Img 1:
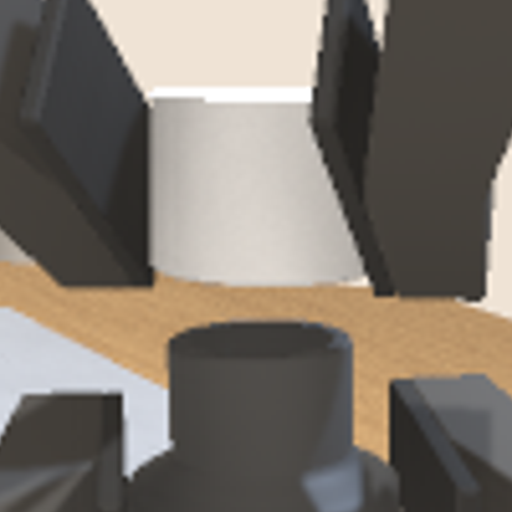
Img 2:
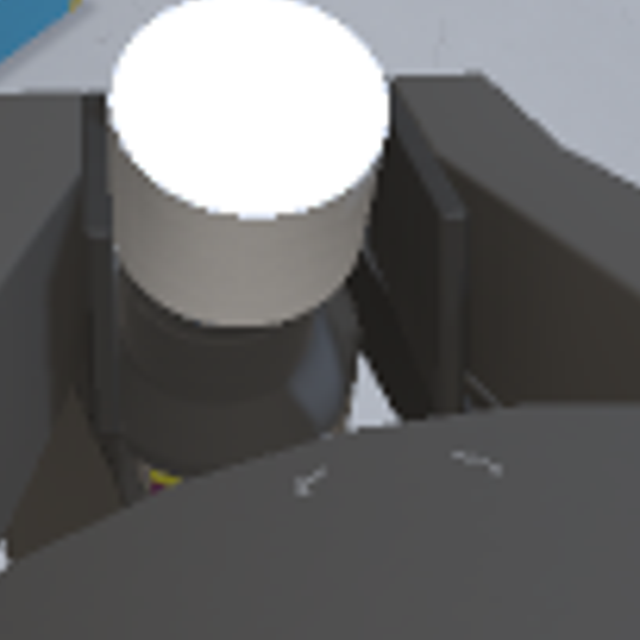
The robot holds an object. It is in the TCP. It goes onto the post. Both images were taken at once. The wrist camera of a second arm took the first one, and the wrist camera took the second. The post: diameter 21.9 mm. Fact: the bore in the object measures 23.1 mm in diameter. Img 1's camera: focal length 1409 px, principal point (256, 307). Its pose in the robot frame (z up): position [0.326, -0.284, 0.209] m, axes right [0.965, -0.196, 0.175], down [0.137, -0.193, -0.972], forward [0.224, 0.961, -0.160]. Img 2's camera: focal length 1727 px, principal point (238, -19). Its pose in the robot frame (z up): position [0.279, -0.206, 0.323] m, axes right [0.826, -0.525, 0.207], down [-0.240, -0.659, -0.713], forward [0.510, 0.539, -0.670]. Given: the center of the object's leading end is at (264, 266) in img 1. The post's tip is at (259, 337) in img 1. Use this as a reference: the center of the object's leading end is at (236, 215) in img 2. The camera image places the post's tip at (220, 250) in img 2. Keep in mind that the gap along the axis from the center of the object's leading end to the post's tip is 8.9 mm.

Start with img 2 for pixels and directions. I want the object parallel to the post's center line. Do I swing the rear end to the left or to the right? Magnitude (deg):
left, 2°

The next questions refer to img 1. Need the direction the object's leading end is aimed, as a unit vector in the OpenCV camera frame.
[-0.01, 0.98, 0.20]

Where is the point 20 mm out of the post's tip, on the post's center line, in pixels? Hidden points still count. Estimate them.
(255, 168)

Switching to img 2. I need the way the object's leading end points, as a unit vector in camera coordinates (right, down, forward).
[-0.07, 0.66, 0.75]

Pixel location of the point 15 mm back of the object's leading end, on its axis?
(246, 128)

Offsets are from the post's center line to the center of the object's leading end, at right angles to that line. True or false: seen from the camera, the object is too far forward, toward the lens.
True

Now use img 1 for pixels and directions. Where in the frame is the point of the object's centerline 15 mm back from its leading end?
(266, 135)

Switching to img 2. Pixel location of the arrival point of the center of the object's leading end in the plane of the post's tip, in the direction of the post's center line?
(233, 261)

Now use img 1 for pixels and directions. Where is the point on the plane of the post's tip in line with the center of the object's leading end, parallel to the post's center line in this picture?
(266, 340)

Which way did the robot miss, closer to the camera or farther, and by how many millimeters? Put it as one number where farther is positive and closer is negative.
-1.7 mm

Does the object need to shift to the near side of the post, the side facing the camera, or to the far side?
far
